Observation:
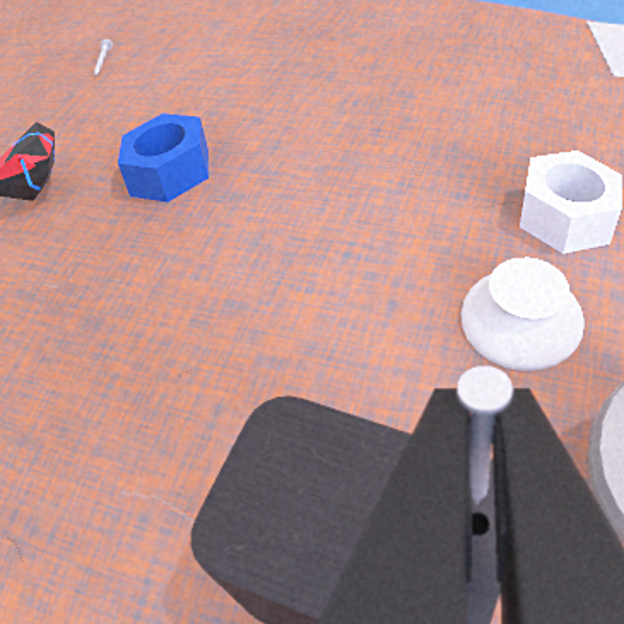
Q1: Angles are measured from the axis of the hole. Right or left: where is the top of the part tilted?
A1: left

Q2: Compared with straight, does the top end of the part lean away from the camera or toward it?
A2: away

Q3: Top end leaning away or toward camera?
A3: away

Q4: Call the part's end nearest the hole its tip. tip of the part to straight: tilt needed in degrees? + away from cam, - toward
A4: +4°

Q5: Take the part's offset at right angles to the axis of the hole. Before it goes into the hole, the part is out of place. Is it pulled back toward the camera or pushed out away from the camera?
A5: Pushed out

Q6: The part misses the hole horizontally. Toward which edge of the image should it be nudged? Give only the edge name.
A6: right

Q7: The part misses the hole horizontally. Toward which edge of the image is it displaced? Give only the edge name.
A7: left

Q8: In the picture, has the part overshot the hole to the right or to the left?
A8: It has overshot to the left.
